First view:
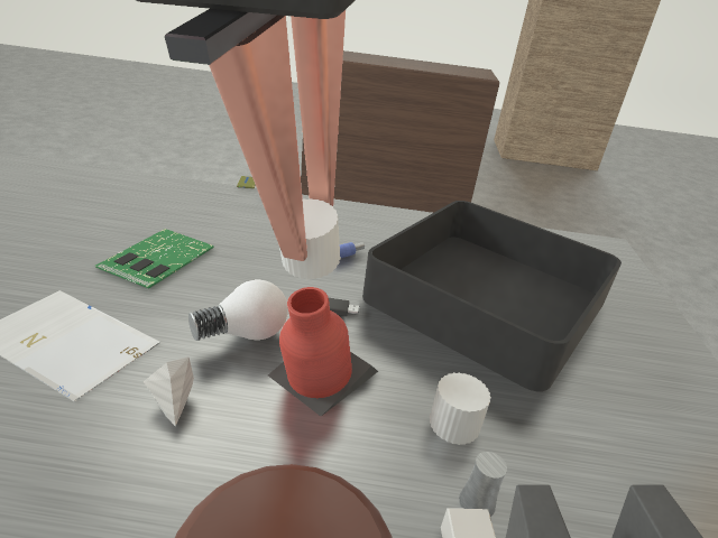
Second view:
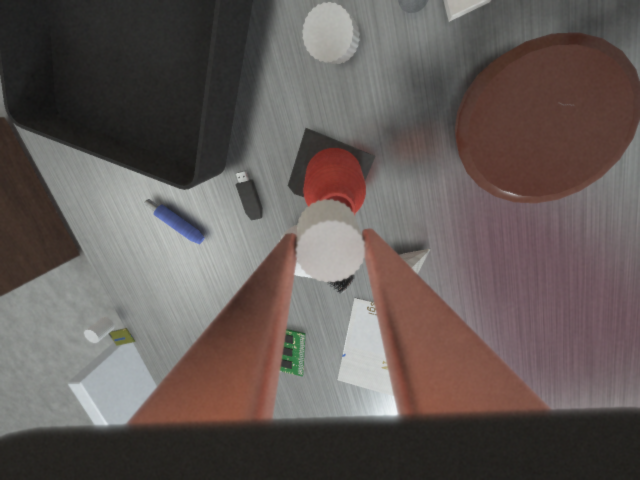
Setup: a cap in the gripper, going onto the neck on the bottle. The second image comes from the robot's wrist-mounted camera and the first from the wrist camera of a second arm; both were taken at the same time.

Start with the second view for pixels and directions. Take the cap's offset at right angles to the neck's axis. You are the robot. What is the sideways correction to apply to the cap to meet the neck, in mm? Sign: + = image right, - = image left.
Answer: +4.5 mm
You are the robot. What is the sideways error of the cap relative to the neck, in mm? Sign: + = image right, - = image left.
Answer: -4.5 mm
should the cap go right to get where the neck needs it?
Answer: yes
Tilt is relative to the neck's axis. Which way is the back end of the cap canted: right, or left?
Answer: It's canted right.
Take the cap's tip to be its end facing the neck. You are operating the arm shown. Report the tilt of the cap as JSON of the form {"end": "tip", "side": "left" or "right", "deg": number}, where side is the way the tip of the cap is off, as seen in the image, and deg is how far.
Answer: {"end": "tip", "side": "left", "deg": 3}
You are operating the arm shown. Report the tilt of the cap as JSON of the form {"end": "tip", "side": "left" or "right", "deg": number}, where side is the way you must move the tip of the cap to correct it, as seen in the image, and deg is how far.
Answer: {"end": "tip", "side": "right", "deg": 3}
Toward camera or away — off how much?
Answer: 2.9 mm toward the camera.
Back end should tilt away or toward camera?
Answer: away
